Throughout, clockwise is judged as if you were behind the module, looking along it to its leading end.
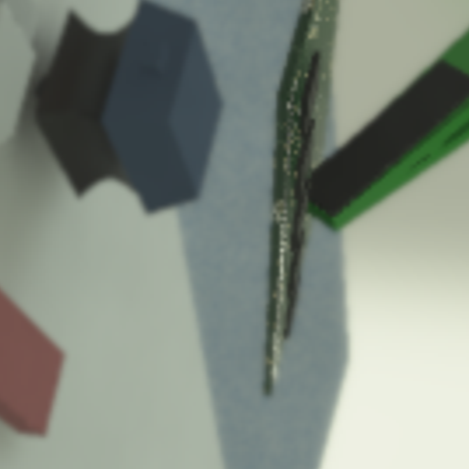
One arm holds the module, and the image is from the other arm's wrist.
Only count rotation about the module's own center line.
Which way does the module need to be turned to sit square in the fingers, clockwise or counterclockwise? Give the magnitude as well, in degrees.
clockwise, 10°
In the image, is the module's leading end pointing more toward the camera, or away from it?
toward
